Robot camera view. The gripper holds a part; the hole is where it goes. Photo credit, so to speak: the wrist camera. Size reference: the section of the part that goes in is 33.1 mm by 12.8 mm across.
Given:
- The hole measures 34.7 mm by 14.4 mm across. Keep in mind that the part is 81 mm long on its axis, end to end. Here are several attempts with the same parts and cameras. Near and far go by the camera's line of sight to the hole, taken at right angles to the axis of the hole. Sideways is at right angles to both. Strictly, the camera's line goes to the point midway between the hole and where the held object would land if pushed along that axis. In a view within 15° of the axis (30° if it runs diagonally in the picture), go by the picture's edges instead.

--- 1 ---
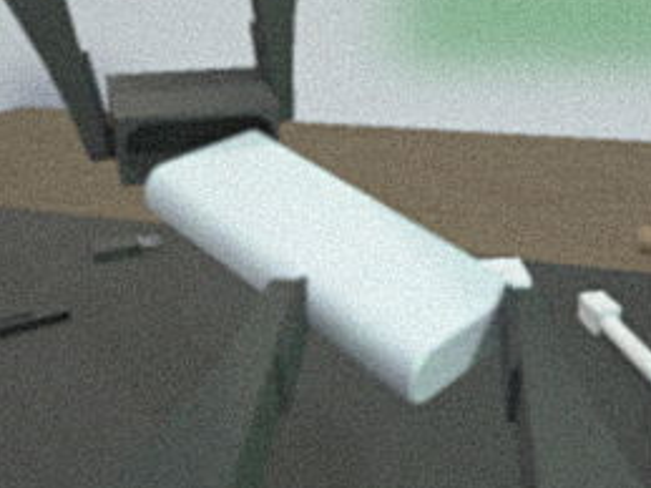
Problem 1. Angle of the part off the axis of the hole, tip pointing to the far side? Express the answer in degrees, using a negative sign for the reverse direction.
-10
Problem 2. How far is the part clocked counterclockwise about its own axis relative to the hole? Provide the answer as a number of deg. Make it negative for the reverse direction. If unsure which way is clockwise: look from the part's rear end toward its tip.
3

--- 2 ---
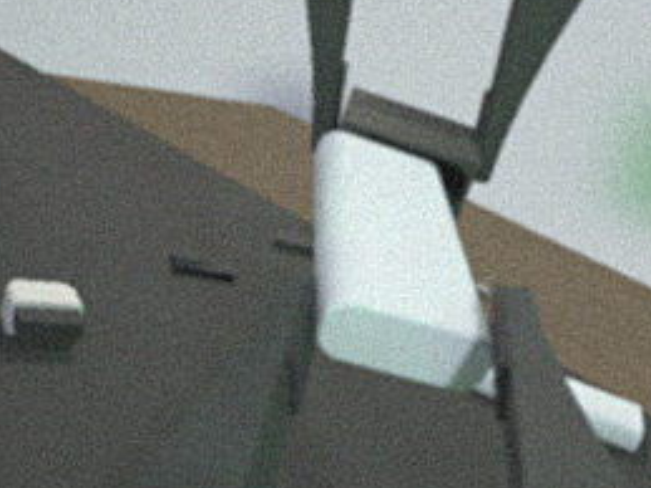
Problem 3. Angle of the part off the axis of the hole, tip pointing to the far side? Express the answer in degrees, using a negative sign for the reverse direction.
1
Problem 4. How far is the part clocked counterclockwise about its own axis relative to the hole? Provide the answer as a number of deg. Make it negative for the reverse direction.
-4

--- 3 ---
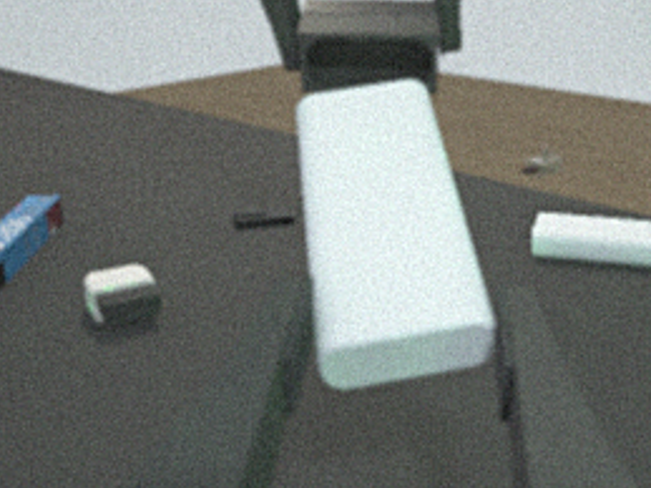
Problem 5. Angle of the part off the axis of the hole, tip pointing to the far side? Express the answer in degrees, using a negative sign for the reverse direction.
-8
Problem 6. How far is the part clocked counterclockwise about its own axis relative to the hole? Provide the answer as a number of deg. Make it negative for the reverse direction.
7

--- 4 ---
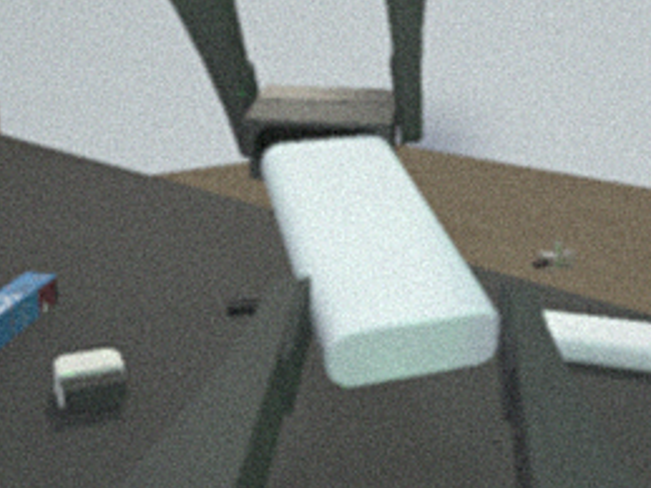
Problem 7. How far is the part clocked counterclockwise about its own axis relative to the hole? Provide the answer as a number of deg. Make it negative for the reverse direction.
0

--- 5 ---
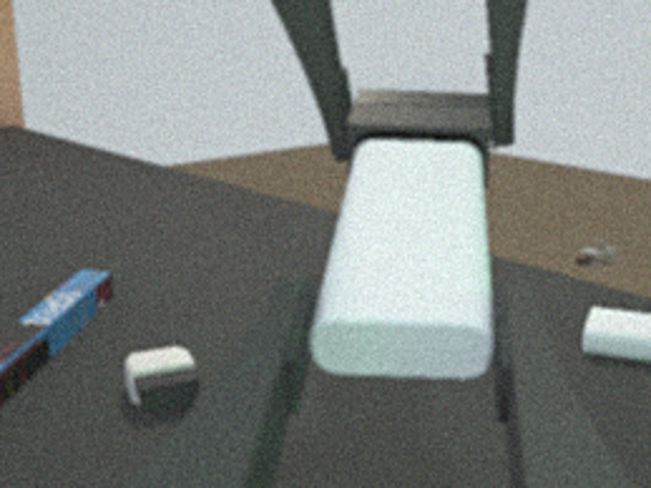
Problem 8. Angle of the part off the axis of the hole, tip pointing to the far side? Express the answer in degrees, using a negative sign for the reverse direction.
0
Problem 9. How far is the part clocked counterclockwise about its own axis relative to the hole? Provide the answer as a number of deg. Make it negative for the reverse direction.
0
